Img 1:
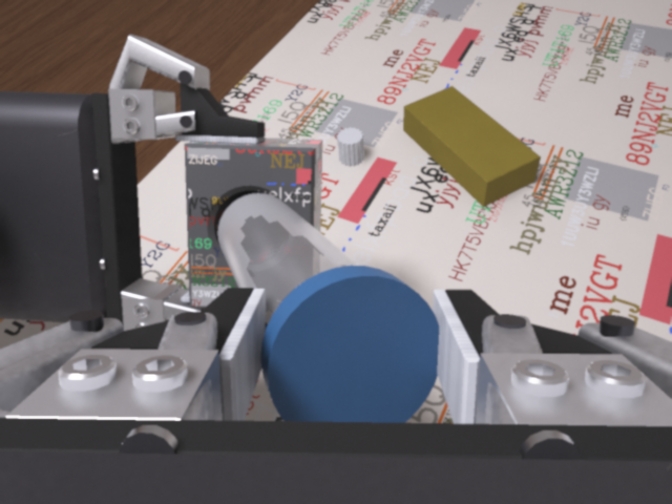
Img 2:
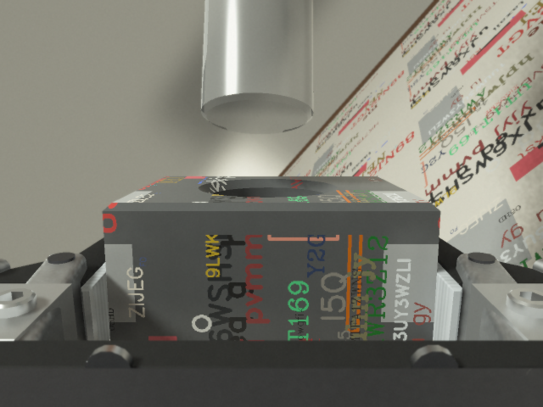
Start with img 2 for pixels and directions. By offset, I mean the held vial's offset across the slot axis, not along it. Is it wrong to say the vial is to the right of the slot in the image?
Yes

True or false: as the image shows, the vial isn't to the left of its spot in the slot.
False

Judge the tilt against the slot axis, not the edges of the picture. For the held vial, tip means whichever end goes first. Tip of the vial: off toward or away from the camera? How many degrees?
Toward, 19°

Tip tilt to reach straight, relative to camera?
19° away from the camera.

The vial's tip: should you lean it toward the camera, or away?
away

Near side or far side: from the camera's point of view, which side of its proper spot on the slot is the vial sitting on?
Far side

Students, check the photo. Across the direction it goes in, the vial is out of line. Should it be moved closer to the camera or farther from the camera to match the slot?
Closer
